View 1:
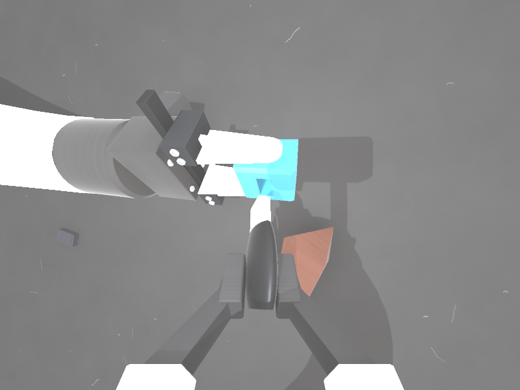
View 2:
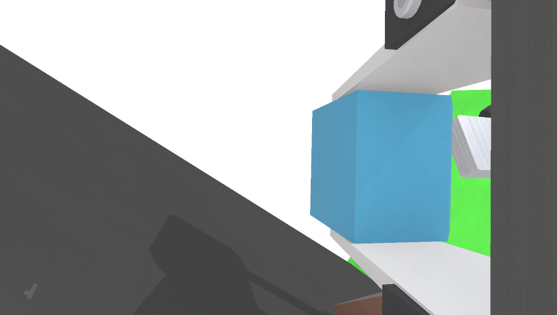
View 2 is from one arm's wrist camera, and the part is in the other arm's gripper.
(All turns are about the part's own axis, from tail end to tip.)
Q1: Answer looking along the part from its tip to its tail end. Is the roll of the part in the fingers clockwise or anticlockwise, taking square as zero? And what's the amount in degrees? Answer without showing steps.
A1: 16.6° anticlockwise
